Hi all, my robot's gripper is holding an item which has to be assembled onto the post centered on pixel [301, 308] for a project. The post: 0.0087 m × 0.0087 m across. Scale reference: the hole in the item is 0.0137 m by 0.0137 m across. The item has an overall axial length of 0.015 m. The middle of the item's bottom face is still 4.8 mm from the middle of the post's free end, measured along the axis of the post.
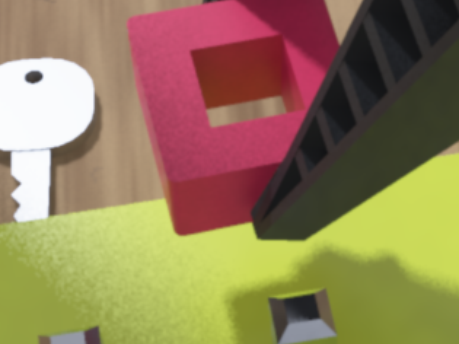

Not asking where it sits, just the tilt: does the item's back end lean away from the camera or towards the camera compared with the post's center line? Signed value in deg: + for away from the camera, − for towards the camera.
-7
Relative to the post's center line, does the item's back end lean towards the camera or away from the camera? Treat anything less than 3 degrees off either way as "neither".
towards
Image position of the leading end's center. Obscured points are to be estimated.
[248, 139]
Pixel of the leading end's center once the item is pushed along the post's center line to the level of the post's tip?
[251, 160]
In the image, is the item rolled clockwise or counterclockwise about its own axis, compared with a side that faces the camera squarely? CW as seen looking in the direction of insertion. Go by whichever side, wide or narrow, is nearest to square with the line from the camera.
counterclockwise
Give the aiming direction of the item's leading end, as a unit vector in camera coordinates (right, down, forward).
[-0.09, 0.41, 0.91]
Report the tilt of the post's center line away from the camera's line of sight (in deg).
35
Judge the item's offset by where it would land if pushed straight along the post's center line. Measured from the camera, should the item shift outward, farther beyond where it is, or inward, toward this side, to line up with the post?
Inward
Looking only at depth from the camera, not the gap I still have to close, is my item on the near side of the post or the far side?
It's on the far side.
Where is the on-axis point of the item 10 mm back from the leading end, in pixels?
[247, 100]
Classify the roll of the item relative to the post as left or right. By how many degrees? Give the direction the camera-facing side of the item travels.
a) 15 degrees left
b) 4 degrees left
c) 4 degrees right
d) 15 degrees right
c
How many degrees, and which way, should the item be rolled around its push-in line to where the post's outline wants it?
4° clockwise.
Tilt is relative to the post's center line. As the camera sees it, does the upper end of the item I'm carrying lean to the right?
Yes
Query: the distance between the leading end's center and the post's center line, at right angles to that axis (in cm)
2.94
